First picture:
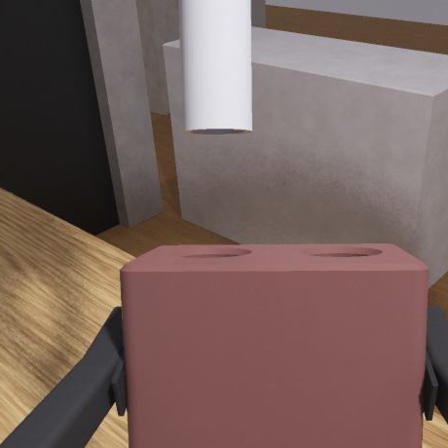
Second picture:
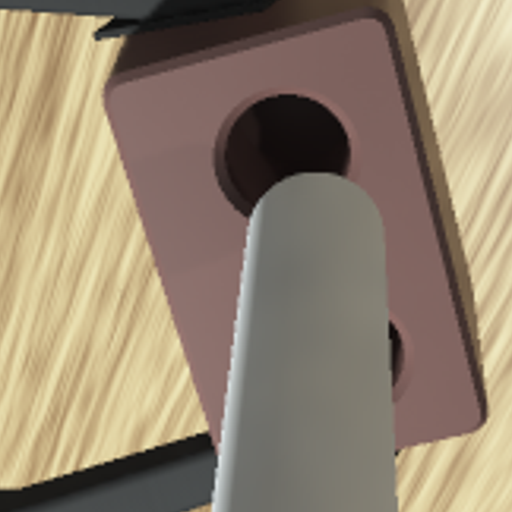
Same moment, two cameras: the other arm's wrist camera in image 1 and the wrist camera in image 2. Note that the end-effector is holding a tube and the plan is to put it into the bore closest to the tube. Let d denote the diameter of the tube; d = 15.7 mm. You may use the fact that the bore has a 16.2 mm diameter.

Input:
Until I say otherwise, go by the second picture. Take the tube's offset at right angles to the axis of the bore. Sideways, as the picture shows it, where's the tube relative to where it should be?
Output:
Too far right
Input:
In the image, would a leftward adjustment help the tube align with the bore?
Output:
Yes
